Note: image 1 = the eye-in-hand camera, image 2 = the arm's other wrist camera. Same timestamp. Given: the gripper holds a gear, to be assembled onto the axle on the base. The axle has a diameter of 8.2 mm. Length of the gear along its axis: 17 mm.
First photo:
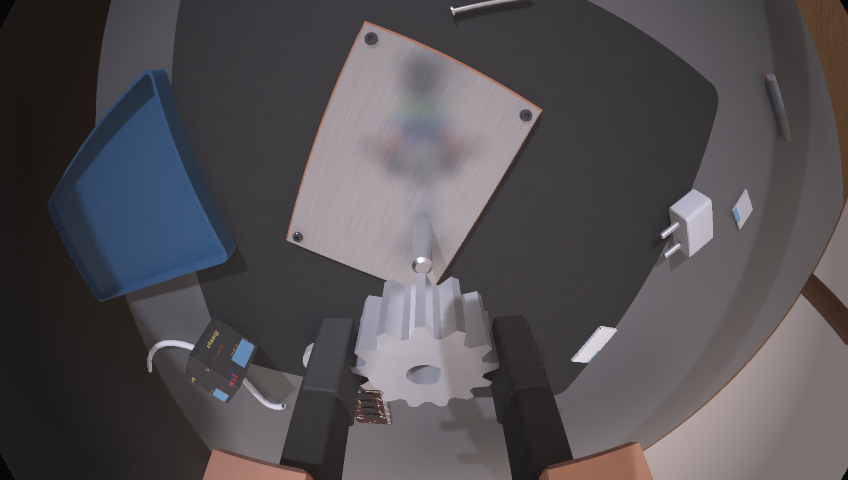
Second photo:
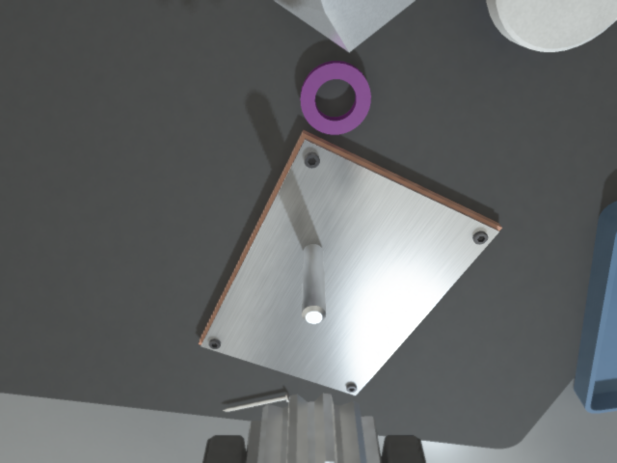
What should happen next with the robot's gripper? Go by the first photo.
Move the gear 0.75 cm away from the viewer. Then push it straight on.
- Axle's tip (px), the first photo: x=422, y=268
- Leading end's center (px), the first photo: x=424, y=322
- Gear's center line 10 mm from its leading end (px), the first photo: x=424, y=351
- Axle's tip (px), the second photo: x=313, y=317
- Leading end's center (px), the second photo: x=313, y=434
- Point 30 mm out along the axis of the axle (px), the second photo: x=314, y=396
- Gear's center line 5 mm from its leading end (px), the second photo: x=313, y=453
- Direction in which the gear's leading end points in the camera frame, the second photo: [-0.01, -0.52, 0.85]
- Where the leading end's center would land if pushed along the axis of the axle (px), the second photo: x=312, y=333
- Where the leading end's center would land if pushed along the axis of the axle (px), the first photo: x=423, y=251
